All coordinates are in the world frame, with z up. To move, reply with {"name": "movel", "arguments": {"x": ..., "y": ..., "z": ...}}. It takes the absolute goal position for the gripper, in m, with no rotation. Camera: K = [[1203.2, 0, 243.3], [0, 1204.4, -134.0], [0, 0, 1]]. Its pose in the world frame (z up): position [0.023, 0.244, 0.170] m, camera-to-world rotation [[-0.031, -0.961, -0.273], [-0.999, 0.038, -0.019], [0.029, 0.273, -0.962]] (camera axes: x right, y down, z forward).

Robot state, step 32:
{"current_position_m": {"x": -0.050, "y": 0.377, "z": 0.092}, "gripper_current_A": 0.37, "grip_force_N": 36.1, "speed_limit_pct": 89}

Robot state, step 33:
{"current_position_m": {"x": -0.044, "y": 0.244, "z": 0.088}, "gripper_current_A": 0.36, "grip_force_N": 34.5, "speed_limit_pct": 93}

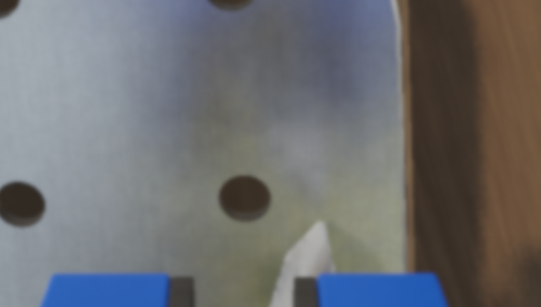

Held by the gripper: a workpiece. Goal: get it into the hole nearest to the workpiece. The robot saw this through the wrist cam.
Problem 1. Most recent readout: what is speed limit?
93%
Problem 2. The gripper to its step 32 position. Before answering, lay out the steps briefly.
Now at {"x": -0.044, "y": 0.244, "z": 0.088}
Move by {"x": -0.006, "y": 0.133, "z": 0.004}
x: -0.044 - 0.006 = -0.050
y: 0.244 + 0.133 = 0.377
z: 0.088 + 0.004 = 0.092
=> {"name": "movel", "arguments": {"x": -0.050, "y": 0.377, "z": 0.092}}
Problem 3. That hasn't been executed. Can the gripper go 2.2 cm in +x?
{"name": "movel", "arguments": {"x": -0.022, "y": 0.244, "z": 0.088}}
